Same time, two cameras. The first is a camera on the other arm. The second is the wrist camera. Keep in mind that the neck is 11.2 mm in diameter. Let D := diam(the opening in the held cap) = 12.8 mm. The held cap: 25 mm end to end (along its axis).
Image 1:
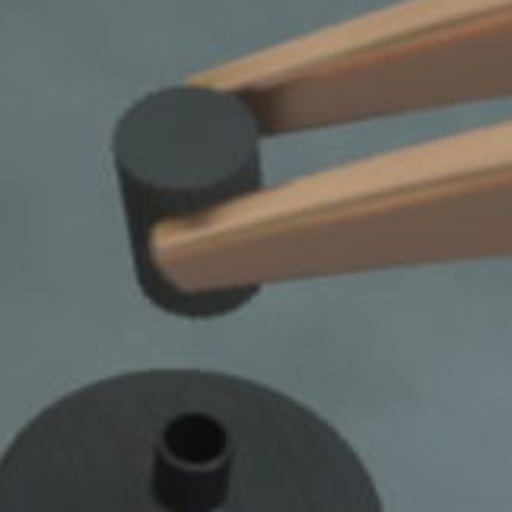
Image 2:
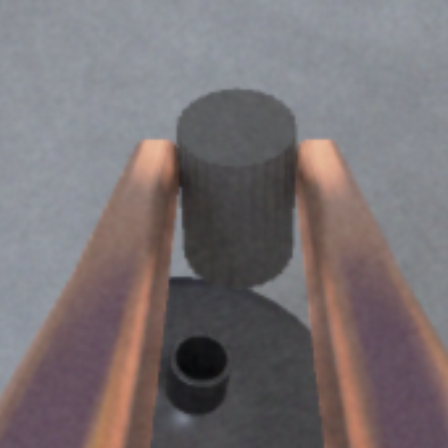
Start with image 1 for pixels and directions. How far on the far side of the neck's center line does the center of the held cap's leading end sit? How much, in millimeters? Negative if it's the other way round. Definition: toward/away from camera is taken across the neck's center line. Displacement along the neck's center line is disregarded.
2.9
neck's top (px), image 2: (201, 358)
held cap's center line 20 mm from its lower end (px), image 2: (236, 152)
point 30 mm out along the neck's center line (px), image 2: (219, 261)
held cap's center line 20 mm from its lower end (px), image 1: (188, 163)
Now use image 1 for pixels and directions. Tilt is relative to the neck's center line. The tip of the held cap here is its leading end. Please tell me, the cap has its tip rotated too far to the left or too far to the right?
Too far to the right.
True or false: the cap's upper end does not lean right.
true
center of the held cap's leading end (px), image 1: (202, 266)
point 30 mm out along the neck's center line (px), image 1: (211, 291)
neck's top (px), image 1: (195, 438)
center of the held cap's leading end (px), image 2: (238, 248)
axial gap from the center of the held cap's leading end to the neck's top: 31.3 mm
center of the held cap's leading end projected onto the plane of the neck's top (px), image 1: (185, 421)
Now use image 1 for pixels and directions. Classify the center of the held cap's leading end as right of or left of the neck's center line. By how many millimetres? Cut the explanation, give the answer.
left, 1.6 mm
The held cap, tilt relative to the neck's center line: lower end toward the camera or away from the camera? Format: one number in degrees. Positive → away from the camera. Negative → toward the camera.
7
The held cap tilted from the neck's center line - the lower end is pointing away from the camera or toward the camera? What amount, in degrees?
away, 7°
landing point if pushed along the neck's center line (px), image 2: (217, 350)
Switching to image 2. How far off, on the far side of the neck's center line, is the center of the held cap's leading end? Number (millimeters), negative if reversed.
2.1
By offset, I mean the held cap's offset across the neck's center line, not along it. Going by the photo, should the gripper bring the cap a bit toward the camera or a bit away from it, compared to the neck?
A bit toward the camera, 2.1 mm.
